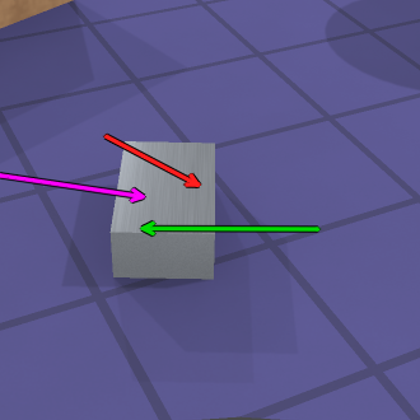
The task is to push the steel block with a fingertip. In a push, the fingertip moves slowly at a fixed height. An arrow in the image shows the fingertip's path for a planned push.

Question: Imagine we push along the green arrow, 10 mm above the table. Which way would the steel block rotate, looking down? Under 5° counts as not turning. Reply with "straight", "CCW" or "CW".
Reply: CW
